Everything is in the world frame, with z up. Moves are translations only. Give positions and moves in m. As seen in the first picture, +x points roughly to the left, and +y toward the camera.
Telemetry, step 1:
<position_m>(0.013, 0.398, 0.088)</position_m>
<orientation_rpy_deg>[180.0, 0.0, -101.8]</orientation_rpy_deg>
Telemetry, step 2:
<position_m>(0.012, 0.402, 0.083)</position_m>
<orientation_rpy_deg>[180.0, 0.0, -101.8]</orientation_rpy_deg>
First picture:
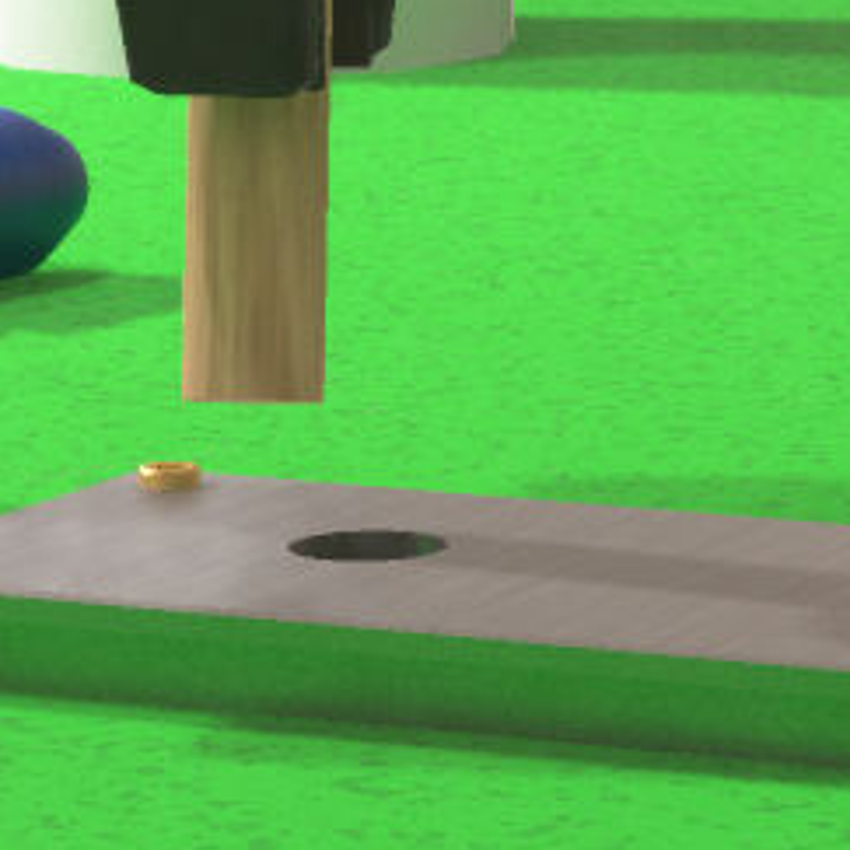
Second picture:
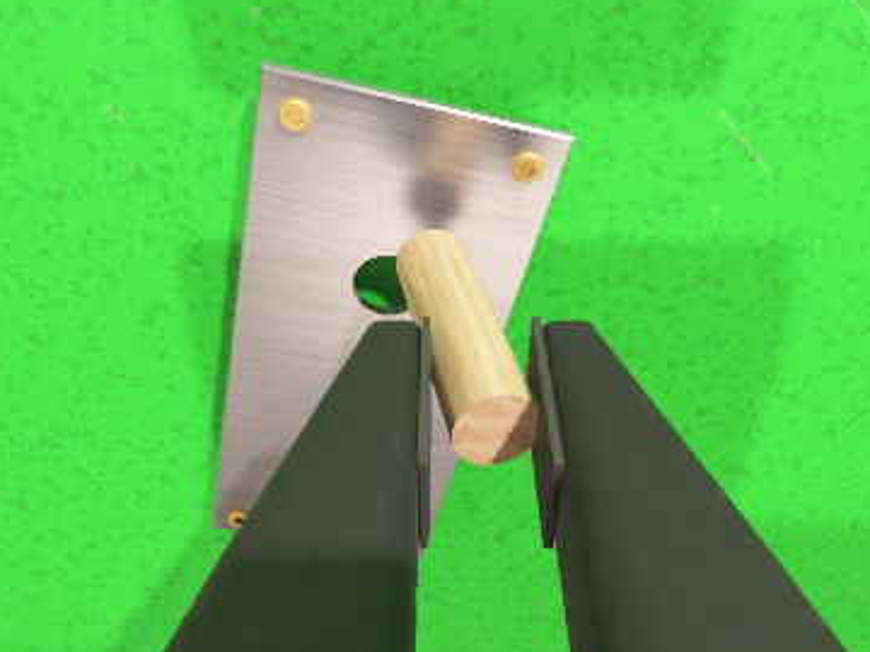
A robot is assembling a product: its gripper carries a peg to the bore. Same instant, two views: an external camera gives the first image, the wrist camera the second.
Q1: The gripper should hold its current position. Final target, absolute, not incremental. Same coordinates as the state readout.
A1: (0.012, 0.402, 0.083)
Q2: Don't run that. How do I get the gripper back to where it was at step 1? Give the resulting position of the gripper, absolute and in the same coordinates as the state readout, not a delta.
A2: (0.013, 0.398, 0.088)
